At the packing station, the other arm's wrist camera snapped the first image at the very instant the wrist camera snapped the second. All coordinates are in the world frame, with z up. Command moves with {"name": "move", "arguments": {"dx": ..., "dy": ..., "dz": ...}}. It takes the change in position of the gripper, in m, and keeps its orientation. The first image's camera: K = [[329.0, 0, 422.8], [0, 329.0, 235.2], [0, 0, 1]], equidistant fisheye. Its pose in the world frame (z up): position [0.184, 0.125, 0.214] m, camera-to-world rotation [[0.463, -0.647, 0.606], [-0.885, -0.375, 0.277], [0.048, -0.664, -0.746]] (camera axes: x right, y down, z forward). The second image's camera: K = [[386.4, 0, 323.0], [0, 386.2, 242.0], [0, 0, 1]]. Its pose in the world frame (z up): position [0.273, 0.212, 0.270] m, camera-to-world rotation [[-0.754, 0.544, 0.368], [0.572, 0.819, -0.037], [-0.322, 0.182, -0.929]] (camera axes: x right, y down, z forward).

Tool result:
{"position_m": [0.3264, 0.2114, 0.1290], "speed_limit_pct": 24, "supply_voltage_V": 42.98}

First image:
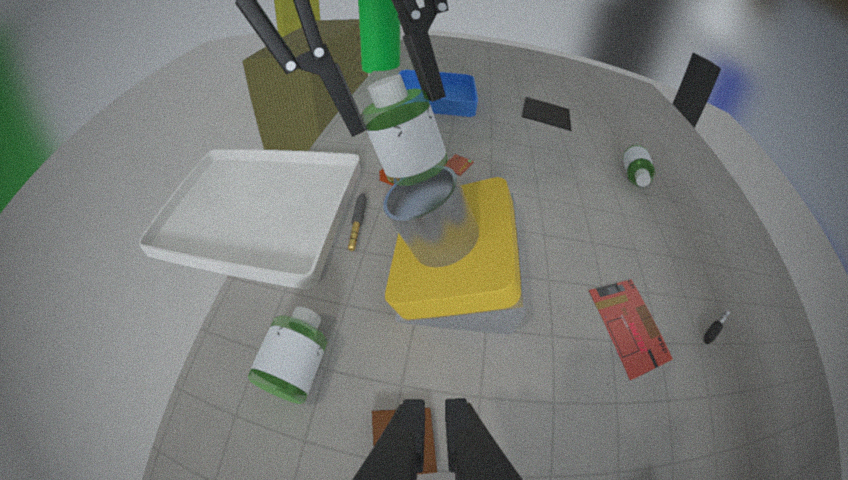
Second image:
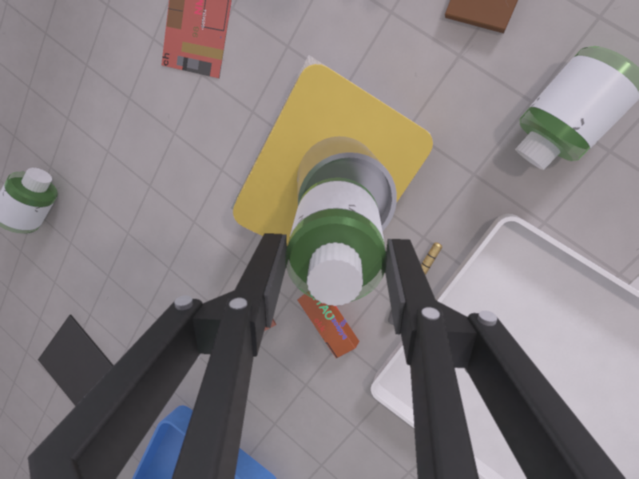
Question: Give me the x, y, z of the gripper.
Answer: [0.3264, 0.2114, 0.1290]
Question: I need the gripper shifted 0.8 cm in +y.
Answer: {"name": "move", "arguments": {"dx": 0.0000, "dy": 0.0080, "dz": 0.0000}}
